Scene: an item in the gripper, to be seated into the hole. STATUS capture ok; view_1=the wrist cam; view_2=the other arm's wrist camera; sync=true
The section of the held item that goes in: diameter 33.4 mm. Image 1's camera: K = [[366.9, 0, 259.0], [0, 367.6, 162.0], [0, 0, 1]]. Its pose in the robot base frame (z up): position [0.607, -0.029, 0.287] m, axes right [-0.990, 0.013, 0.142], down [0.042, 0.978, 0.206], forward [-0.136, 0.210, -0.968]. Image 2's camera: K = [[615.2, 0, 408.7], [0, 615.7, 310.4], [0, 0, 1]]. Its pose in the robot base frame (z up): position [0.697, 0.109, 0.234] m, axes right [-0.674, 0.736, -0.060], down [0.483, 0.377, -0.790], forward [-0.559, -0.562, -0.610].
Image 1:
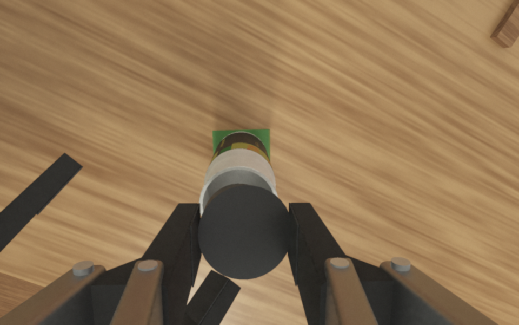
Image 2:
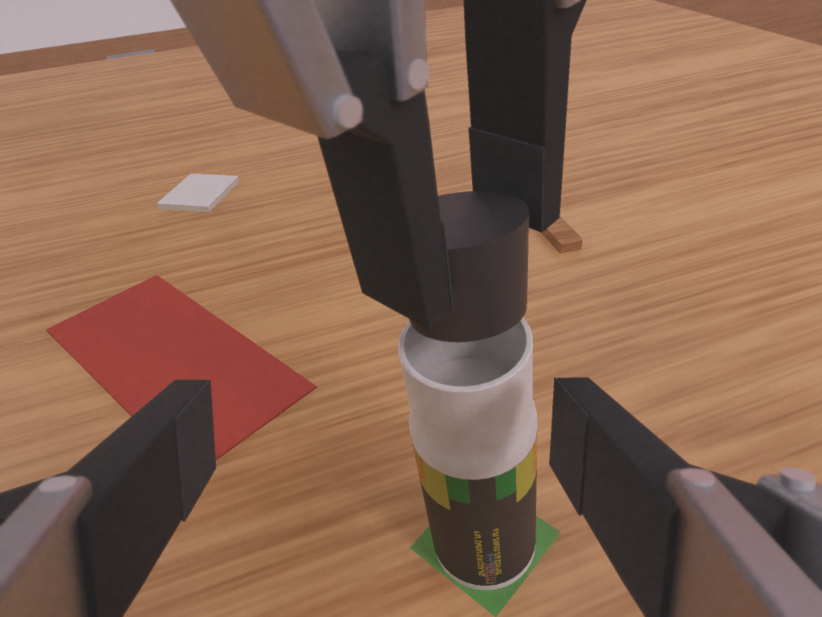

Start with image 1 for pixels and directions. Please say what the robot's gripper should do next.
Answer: Tilt the item's back end 6.8 degrees left and 9.6 degrees away from the camera, pivoting on its leading end. Shift the item 2.1 mm towards the camera. Then slide it straight in.
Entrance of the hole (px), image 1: (239, 205)
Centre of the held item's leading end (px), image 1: (238, 218)
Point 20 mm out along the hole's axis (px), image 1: (238, 220)
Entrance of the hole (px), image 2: (464, 339)
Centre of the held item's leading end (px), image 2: (467, 309)
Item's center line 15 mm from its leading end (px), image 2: (460, 258)
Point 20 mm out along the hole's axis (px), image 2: (459, 284)
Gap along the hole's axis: 12.6 mm
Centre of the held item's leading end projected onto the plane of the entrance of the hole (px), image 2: (470, 342)
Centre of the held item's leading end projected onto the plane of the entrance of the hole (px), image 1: (238, 209)

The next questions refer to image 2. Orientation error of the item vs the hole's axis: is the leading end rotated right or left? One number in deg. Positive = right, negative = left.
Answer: 1.8

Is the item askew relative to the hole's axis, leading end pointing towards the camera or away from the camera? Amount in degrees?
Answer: 11.6 degrees towards

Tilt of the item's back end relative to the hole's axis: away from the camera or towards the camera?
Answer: Away
